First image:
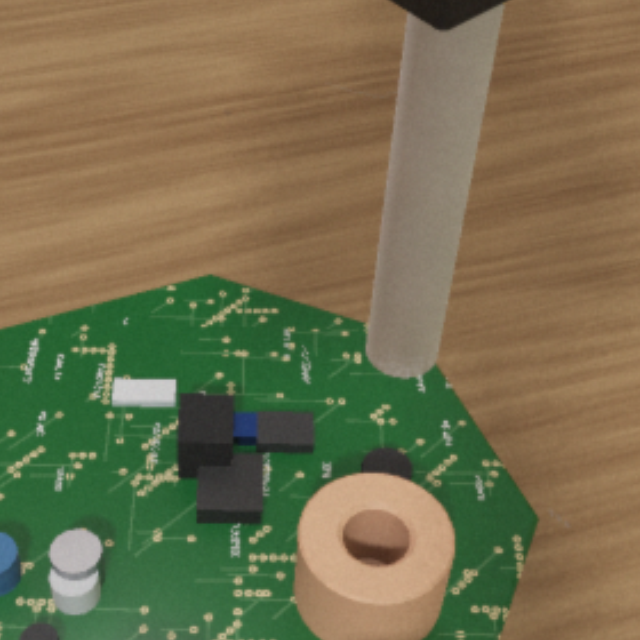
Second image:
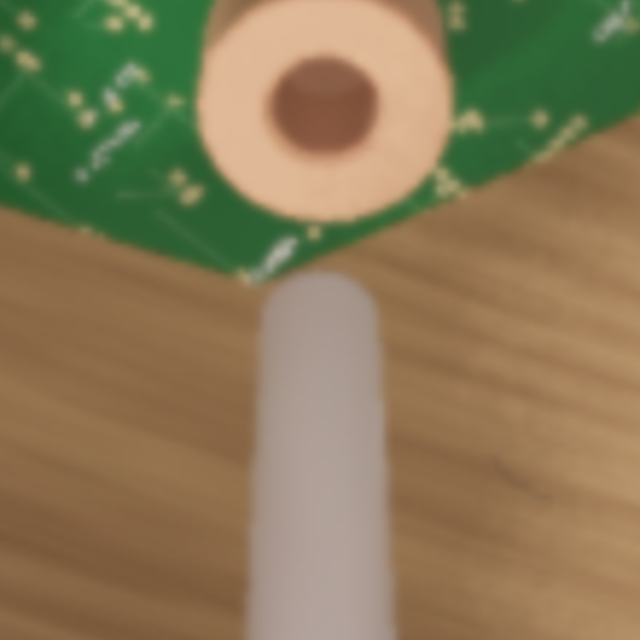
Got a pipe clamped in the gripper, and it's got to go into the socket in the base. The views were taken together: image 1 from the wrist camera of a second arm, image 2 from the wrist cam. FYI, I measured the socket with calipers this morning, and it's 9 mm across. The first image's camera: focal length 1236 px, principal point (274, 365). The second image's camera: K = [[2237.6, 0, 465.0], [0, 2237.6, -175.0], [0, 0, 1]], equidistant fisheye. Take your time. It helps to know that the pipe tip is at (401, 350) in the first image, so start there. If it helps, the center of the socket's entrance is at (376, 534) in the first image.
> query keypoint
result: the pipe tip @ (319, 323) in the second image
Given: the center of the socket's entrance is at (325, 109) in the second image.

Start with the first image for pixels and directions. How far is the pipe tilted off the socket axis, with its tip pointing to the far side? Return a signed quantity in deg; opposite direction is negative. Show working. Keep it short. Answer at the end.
If it were straight, the pipe would be seen about 43° from end-on
It's seen about 43° from end-on
Its back end leans 43 - 43 = 0°
Final answer: 0
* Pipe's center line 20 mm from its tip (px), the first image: (423, 212)
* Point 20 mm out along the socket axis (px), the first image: (392, 438)
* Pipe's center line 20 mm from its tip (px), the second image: (319, 490)
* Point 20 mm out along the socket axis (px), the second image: (325, 221)
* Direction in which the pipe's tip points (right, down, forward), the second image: [-0.06, -0.29, 0.95]
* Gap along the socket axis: 35.5 mm
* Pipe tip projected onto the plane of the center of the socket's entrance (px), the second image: (320, 106)
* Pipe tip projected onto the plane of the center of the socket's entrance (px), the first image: (372, 534)
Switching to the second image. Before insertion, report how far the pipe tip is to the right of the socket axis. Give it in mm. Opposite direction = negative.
-0.4
